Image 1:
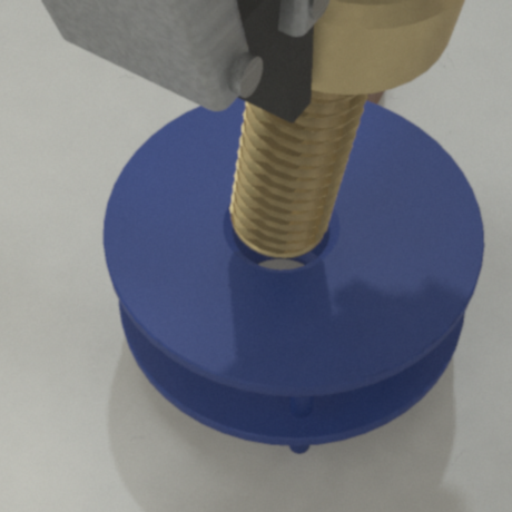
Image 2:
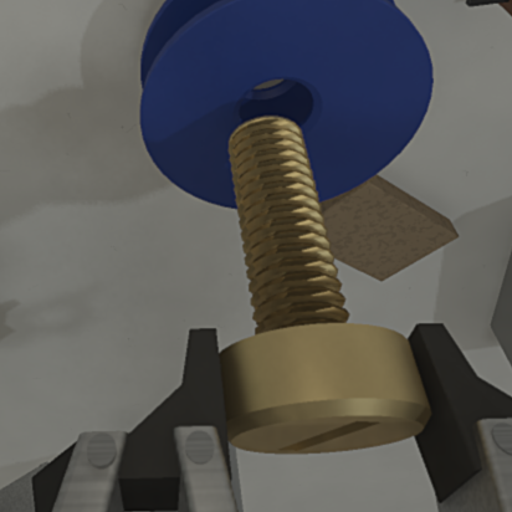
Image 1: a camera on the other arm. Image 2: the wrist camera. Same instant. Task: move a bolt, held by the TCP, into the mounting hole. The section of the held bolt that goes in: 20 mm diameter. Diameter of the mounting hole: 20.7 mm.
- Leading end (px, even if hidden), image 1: (278, 219)
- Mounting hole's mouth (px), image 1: (281, 225)
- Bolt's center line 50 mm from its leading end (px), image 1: (321, 26)
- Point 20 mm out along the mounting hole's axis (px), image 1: (282, 157)
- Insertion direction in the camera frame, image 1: [-0.04, 0.46, 0.89]
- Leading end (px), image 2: (264, 138)
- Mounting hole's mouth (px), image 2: (277, 112)
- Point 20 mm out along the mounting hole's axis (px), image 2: (292, 164)
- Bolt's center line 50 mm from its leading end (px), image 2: (302, 325)
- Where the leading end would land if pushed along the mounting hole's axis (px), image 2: (259, 119)
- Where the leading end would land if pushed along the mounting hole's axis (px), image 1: (278, 244)

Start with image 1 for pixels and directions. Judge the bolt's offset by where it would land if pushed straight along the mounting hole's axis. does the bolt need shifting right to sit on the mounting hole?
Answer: yes

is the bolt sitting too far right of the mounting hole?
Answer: no

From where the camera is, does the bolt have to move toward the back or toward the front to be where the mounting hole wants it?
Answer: back

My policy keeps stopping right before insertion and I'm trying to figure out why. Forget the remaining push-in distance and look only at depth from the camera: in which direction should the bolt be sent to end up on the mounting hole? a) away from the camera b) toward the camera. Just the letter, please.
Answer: a

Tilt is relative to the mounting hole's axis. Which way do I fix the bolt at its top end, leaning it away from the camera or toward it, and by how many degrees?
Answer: Away from the camera, 4°

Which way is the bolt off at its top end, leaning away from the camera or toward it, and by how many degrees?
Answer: Toward the camera, 4°

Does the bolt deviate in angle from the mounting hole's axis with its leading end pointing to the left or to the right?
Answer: Left

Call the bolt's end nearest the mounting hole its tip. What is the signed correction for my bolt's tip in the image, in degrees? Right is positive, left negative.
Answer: 7°

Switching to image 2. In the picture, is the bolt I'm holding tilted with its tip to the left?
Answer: No

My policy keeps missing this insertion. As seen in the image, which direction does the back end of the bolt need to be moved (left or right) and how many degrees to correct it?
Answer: Right, 3 degrees

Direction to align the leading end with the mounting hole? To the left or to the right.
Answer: Right

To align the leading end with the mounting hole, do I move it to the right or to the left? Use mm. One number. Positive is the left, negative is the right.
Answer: -5.2
